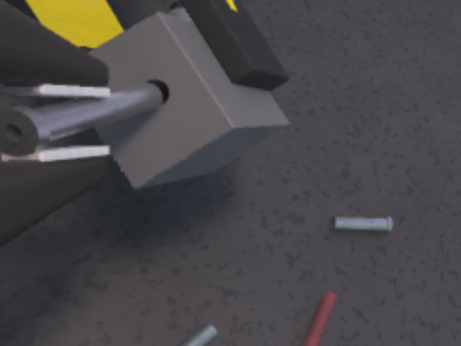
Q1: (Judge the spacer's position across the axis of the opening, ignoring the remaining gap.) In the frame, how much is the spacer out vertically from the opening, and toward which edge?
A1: 0.7 mm, toward the bottom edge
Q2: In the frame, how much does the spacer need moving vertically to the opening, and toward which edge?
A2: 0.7 mm, toward the top edge
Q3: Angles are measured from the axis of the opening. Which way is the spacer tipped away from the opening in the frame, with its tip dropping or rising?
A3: rising
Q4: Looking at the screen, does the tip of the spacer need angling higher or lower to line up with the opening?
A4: Lower
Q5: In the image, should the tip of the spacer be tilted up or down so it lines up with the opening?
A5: down
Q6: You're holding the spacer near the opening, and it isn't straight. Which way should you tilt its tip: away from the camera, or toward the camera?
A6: away
